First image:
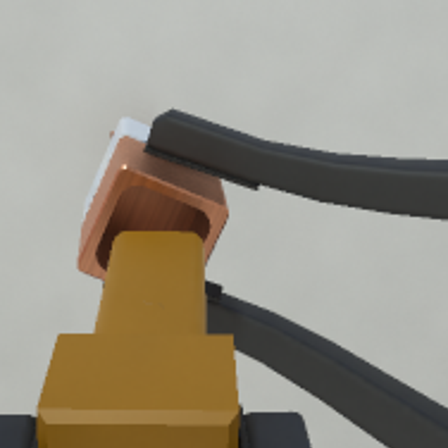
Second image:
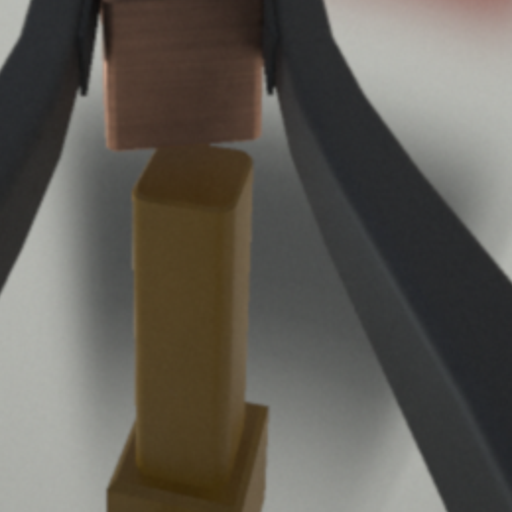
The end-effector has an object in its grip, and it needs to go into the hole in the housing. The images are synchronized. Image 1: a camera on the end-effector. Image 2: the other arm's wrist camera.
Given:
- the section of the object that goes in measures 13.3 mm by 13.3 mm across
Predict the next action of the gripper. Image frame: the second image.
Tilt the object's back end 3° to the near side, pivoting on its tip. Turn it 23° clockwise, as seen from its back end. Shift the object 2 mm left and 1 mm to the far side. Then guide it straight in.
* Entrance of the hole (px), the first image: [153, 240]
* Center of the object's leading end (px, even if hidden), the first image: [158, 273]
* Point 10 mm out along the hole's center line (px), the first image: [154, 263]
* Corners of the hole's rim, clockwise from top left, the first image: [126, 178], [217, 216], [178, 299], [89, 264]
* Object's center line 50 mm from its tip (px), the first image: [144, 429]
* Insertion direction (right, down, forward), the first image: [-0.10, -0.38, 0.92]
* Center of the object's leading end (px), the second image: [194, 171]
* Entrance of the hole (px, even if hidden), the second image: [178, 109]
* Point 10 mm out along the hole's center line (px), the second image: [178, 179]
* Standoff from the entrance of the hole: 8 mm
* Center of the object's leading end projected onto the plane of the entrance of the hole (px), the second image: [194, 114]
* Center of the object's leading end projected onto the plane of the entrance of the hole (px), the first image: [157, 254]
